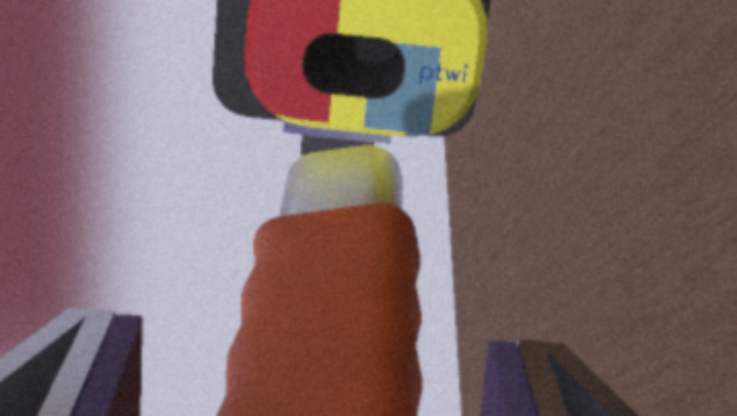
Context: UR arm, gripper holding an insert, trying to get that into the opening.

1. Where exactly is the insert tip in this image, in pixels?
[344, 178]
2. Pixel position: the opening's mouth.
[353, 66]
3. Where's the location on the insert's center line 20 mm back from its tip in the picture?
[333, 288]
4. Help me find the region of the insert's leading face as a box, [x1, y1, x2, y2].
[290, 145, 399, 210]
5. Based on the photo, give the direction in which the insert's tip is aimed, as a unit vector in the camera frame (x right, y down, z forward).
[0.09, -0.39, 0.92]
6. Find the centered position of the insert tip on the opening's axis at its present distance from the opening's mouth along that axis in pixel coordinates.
[346, 150]
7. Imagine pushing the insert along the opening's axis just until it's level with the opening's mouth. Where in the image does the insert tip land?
[352, 89]
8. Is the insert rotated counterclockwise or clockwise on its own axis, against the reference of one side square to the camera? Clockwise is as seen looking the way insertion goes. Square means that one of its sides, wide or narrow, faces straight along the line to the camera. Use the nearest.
counterclockwise
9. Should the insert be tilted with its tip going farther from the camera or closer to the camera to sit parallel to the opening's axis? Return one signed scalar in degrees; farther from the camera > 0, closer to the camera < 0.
5
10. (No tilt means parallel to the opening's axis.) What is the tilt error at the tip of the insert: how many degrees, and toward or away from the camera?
5° toward the camera
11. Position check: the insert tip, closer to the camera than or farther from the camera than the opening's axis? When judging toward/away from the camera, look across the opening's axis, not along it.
farther
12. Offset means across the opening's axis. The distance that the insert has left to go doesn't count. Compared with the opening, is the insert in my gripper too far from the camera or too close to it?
It's too far from the camera.
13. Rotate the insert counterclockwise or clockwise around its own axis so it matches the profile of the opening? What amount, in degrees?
16 deg clockwise
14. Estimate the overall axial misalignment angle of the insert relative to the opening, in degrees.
5
